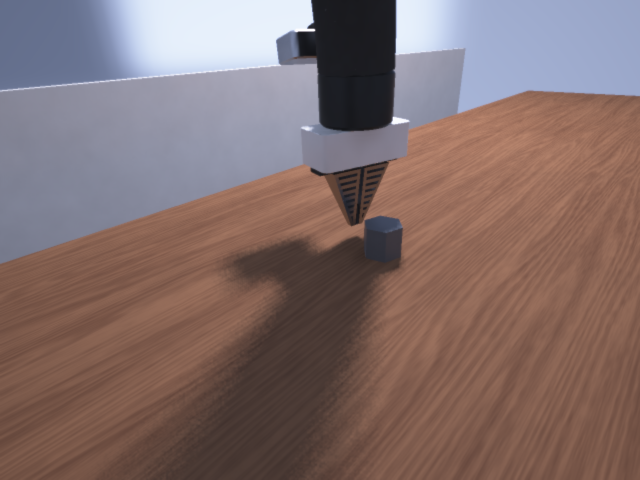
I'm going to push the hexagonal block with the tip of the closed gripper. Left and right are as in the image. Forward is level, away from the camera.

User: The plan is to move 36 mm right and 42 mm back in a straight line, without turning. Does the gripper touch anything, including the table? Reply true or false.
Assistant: true
